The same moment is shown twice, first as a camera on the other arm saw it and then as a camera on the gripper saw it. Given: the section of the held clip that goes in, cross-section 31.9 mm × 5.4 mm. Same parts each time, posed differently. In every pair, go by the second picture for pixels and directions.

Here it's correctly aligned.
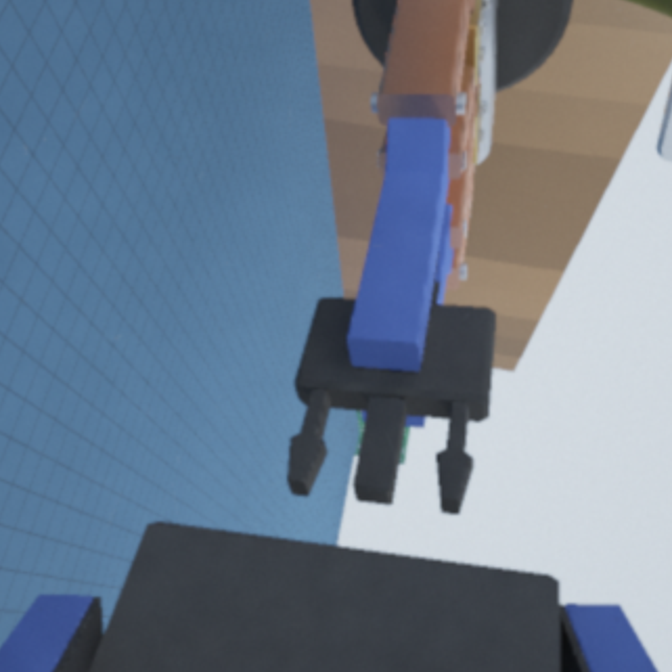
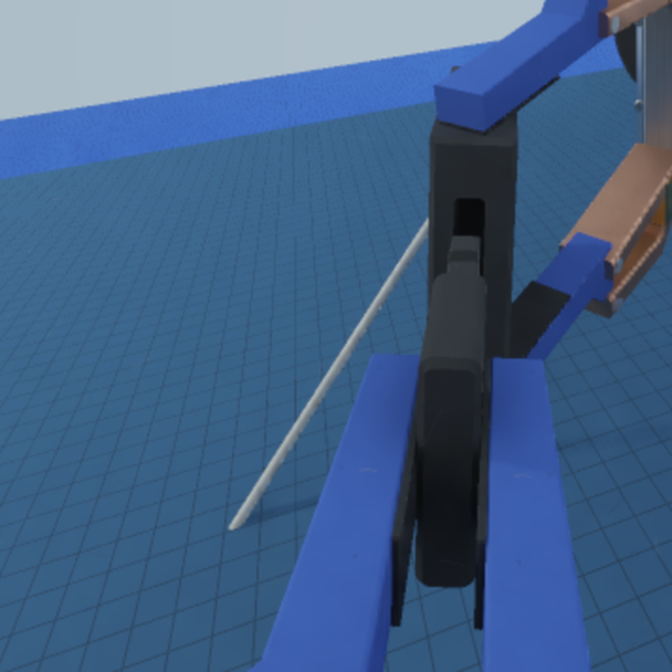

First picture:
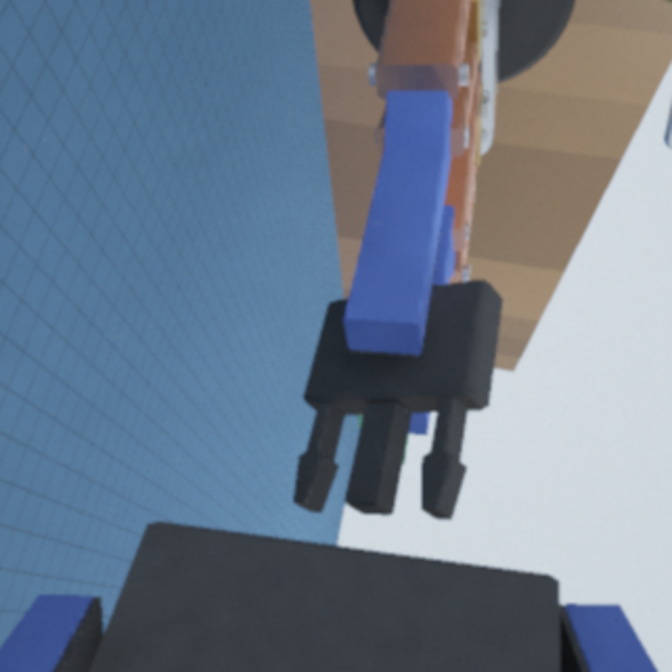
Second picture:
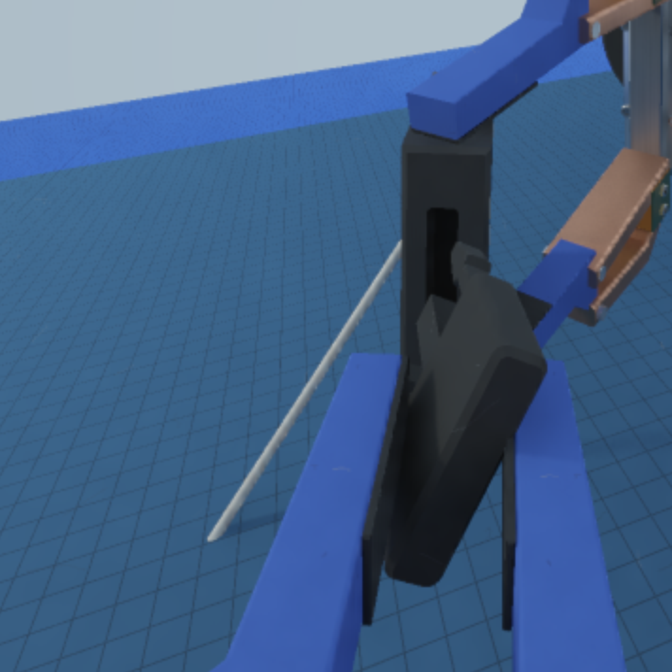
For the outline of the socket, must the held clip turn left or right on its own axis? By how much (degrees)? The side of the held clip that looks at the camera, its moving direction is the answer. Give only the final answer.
25° left
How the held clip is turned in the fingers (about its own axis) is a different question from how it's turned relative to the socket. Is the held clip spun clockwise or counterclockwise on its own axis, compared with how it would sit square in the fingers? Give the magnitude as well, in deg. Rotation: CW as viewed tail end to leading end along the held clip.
25° clockwise
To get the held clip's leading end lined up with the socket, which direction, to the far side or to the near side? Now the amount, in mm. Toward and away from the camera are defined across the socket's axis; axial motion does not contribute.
0.3 mm to the near side
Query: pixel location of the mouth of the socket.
(441, 282)

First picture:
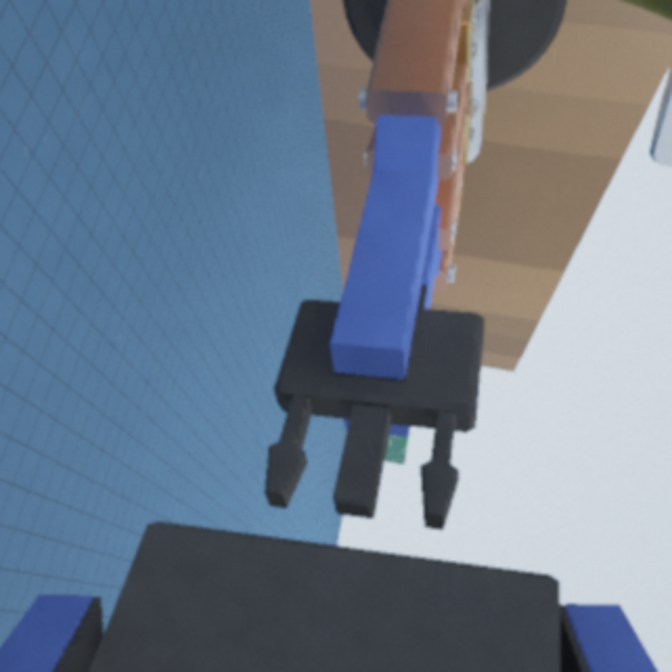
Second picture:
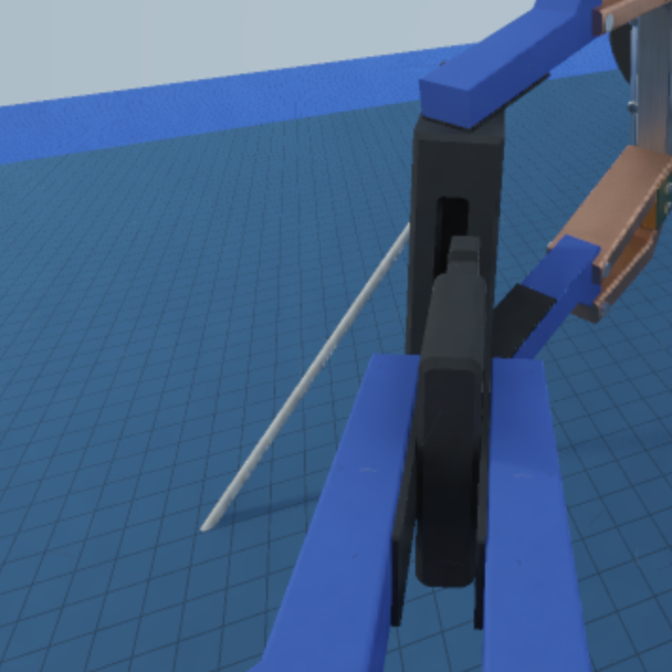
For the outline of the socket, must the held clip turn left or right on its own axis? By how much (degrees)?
1° right
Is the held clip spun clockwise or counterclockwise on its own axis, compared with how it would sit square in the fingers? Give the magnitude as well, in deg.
0°
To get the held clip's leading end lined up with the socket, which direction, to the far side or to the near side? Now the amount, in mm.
1.8 mm to the near side
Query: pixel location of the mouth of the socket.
(449, 273)
